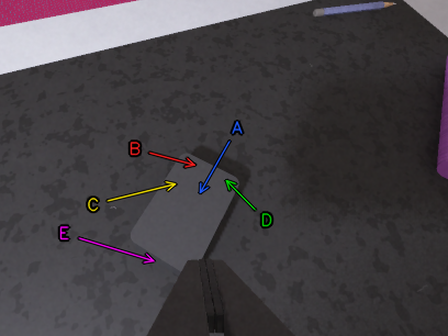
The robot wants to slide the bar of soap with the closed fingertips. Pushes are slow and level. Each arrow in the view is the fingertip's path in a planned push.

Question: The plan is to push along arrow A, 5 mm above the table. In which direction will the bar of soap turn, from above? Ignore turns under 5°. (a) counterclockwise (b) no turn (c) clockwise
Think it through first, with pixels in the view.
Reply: The push goes from [229, 141] to [200, 192].
In the view, it goes mostly down.
The center of mass is at [186, 212].
The push's line passes through the center of mass.
Pushing down, through the center of mass, slides it with almost no turn.
Answer: b
